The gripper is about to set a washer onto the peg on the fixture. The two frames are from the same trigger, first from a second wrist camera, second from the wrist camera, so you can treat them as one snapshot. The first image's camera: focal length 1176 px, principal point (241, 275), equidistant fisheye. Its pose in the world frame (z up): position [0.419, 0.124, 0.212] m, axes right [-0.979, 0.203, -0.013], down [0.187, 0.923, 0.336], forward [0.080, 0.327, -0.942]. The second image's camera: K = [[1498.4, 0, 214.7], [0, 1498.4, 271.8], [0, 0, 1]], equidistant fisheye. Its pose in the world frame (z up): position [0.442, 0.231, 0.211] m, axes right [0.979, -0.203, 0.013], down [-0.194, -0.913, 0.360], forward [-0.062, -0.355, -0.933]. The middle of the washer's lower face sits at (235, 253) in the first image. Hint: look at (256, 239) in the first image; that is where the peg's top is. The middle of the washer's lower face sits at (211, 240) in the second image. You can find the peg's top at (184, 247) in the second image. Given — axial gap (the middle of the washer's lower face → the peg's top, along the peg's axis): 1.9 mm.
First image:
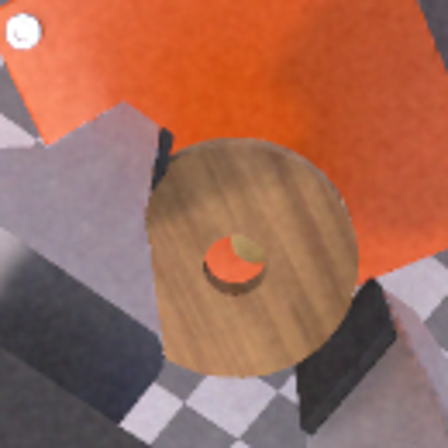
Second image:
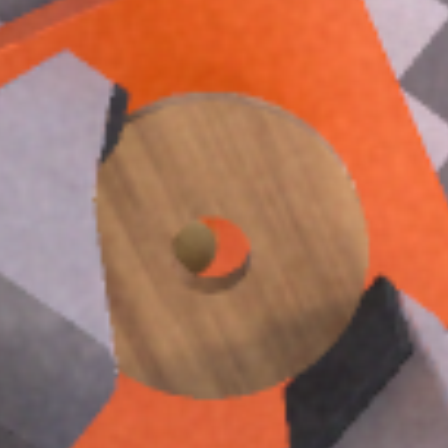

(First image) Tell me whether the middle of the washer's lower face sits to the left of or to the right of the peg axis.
Left

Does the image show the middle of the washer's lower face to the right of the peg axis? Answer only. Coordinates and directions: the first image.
No
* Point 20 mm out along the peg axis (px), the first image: (256, 288)
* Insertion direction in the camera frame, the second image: [-0.01, -0.36, 0.93]
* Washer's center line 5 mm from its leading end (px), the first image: (235, 265)
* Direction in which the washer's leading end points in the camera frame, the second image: [0.00, -0.35, 0.94]
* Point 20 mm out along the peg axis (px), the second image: (183, 316)
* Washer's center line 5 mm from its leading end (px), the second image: (210, 255)
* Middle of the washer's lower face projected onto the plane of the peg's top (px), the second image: (210, 234)

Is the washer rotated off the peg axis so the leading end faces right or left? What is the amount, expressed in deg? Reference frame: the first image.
0.7° left

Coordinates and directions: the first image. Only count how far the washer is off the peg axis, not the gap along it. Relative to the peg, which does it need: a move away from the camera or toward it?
toward

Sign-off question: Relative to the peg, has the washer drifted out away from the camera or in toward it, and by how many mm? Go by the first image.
Out away from the camera, 1.6 mm
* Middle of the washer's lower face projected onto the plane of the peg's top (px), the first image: (235, 249)

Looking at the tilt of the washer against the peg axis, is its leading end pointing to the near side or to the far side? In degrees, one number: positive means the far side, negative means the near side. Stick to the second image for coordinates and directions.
0.7
